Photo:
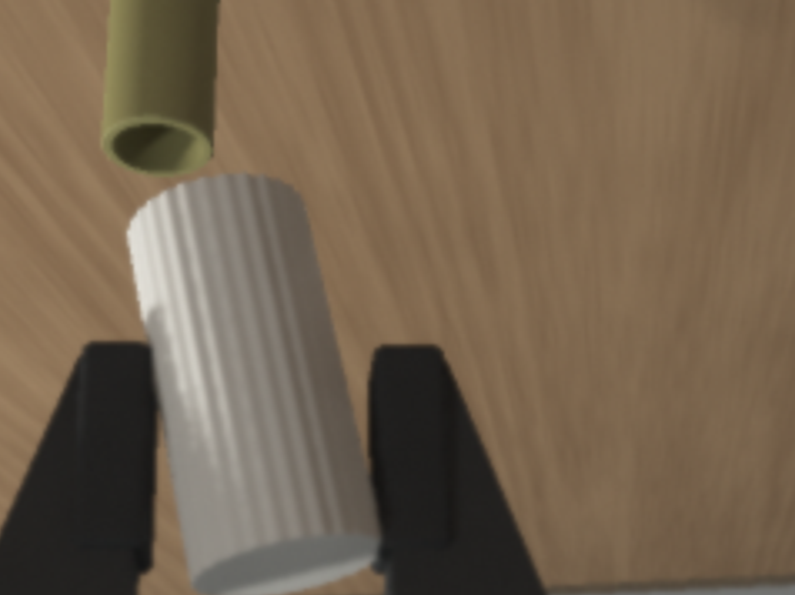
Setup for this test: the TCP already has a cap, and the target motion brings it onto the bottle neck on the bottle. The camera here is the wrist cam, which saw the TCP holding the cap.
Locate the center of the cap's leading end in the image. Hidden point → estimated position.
(217, 223)
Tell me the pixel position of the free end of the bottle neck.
(157, 148)
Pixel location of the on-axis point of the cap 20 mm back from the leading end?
(262, 441)
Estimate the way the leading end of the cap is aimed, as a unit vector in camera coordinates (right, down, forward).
[-0.21, -0.92, 0.34]
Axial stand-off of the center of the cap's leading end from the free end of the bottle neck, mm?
10.2 mm
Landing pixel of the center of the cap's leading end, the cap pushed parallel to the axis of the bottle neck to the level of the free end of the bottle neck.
(220, 118)
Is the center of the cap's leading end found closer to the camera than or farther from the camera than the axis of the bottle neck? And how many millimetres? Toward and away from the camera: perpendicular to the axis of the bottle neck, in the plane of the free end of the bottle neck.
5.5 mm closer
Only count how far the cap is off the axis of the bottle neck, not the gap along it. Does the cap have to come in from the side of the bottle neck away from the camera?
No
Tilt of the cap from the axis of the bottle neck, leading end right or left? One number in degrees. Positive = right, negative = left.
-12
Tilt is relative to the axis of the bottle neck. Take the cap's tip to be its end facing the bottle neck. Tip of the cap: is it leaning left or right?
Left.
